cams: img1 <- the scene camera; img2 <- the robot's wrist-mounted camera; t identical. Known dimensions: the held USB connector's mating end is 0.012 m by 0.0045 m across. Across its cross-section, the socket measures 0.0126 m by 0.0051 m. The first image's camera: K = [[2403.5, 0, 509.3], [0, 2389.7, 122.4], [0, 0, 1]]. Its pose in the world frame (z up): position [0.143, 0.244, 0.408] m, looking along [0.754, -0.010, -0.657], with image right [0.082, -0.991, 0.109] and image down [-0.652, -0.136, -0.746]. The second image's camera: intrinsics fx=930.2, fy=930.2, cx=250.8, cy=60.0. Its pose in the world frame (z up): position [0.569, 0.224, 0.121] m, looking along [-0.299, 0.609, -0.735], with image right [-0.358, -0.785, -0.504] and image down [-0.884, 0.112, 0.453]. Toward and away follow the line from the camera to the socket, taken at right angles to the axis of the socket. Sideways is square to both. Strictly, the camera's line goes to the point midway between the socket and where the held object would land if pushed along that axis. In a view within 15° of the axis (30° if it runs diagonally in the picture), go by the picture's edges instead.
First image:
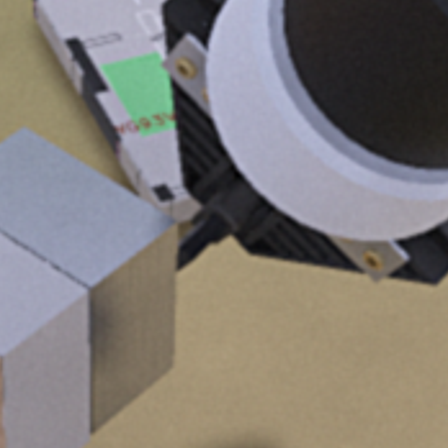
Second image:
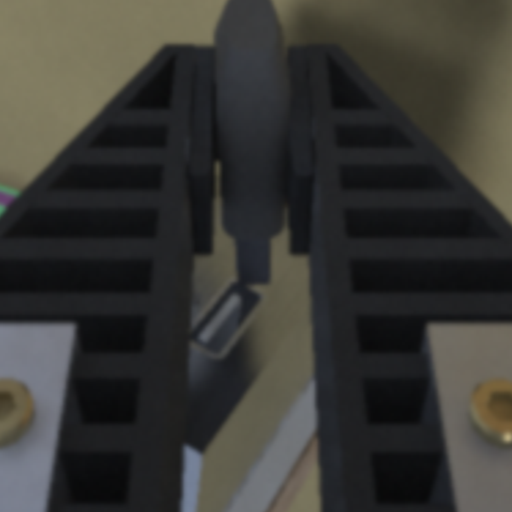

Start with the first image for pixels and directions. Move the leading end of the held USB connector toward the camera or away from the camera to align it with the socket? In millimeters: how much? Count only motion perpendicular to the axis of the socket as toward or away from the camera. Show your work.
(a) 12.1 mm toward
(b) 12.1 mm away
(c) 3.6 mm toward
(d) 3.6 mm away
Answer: The first image: leading end at (176, 260), socket at (144, 268)
The second image: leading end at (251, 250), socket at (226, 316)
Let g be the gap along the axis, d the offset away from the first image's camera, and s the offset downward in the first image
s ≈ 2.8 mm
In the first image it looks 6.3 mm out along the axis: 0.85 g - 0.53 d = 6.3
In the second image it looks 9.2 mm out along the axis: 0.64 g + 0.76 d + 0.1 s = 9.2
Solving: g = 9.7 mm, d = 3.6 mm
Answer: c
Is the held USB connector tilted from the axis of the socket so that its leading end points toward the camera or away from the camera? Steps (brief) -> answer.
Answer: Leading end at (176, 260)
20 mm back along its center line: (235, 203)
If it were straight, that would be at (237, 213)
The difference has a component of 5.6 px toward the camera
At about 2.57 px/mm, that's 5.6 / 2.57 = 2.2 mm
Its rear end leans asin(2.2 / 20) = 6° that way, so its leading end points away from the camera
Answer: Away
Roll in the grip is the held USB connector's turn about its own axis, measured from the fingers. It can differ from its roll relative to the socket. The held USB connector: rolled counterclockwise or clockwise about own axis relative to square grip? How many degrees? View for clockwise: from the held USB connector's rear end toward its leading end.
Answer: Counterclockwise, 3 deg
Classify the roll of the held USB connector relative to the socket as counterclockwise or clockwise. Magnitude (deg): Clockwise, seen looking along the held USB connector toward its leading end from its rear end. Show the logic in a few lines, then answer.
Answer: Across its leading end, its midline runs from (169, 253) to (183, 268)
Matched to the socket, that would run from (168, 256) to (184, 265)
So it's rolled about 34° counterclockwise
Answer: Counterclockwise, 34 deg
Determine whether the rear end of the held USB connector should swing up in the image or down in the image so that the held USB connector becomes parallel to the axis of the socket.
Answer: Down
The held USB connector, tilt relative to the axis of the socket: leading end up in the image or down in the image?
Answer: Down
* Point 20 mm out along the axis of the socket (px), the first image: (207, 220)
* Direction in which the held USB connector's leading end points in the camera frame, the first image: [-0.57, 0.60, -0.56]
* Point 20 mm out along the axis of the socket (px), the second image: (238, 214)
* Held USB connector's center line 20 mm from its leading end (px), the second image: (251, 151)
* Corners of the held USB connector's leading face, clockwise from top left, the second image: (233, 216), (264, 215), (270, 285), (236, 287)
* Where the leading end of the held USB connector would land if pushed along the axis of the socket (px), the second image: (244, 296)
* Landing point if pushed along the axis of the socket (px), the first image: (145, 284)
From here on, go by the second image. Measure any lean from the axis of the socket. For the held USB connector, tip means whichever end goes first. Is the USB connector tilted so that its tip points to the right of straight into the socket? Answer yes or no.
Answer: yes
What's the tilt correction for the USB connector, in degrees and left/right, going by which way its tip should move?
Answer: 5° left
